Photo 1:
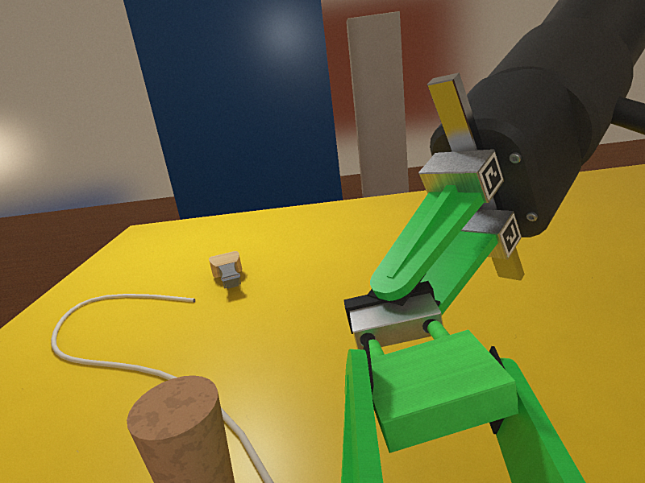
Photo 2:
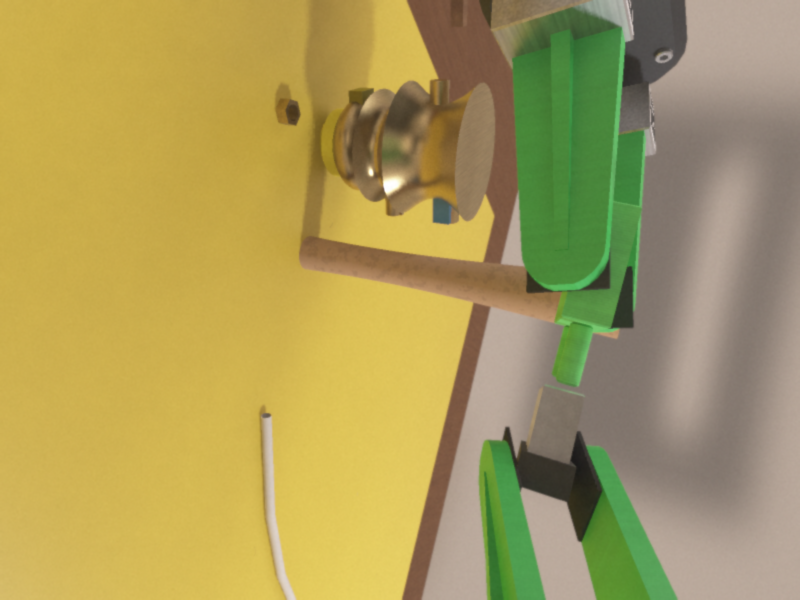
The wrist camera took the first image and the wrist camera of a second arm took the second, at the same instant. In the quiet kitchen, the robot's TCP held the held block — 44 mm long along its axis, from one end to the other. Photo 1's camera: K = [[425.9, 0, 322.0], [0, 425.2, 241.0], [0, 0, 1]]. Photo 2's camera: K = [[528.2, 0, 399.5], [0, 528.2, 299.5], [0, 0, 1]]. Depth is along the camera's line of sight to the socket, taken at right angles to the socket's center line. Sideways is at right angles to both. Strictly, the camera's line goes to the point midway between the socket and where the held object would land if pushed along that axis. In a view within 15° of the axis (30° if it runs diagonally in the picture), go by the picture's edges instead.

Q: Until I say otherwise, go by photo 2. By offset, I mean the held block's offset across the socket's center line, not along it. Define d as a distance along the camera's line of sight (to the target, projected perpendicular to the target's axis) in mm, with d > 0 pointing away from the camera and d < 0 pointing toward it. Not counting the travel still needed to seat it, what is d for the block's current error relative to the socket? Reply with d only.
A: -1.0

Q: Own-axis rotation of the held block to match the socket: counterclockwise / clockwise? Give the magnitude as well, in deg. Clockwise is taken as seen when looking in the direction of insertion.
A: clockwise, 0.8 degrees

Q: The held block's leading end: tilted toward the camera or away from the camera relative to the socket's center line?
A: away

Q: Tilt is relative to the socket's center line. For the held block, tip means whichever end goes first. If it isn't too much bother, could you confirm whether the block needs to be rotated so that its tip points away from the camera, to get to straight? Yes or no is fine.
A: No

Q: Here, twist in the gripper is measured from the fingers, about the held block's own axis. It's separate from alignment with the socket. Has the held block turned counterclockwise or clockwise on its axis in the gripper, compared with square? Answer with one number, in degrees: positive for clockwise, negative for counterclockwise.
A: -18.9

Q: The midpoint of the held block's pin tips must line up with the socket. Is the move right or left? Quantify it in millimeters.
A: left, 0.3 mm
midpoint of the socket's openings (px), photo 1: (399, 333)
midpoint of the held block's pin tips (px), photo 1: (403, 335)
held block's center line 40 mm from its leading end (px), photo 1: (446, 409)
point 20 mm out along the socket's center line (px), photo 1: (410, 365)
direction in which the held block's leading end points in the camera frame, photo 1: [-0.12, -0.30, 0.95]
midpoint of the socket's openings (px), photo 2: (559, 391)
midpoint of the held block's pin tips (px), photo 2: (563, 381)
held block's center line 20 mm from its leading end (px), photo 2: (582, 307)
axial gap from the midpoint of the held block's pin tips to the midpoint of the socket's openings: 2.7 mm
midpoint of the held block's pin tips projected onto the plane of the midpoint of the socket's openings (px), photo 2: (560, 391)
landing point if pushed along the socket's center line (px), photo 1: (401, 331)
